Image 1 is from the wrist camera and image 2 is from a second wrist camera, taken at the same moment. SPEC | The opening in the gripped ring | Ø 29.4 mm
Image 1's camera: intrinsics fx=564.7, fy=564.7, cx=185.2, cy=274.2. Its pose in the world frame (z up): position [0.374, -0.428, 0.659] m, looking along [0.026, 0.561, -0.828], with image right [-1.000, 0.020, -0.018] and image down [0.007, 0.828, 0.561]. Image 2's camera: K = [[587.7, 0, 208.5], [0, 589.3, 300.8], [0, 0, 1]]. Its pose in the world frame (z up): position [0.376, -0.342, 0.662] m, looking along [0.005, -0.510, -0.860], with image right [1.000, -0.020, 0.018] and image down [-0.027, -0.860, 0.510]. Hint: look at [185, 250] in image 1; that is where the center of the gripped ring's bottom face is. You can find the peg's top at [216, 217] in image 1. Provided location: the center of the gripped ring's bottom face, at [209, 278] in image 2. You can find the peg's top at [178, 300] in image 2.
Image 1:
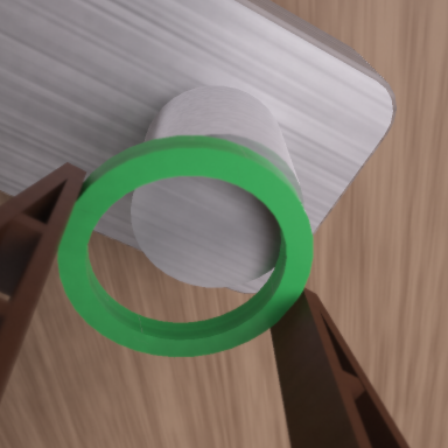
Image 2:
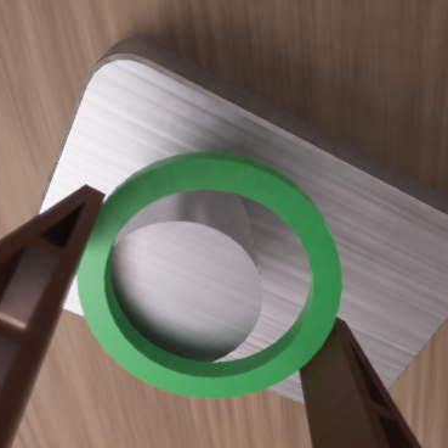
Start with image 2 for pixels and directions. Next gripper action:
Tilt the gripped ring's back end 5° right and 3° away from the camera, pivoting on its leading end. Move the gripped ring 4.6 mm left and 4.8 mm away from the camera. Then slide it straight on.
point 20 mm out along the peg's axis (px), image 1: [221, 296]
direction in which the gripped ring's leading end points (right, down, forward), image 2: [0.06, -0.47, 0.88]
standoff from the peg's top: 1.8 mm
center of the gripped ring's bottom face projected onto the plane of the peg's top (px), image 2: [209, 272]
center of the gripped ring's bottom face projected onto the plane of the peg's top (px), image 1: [185, 244]
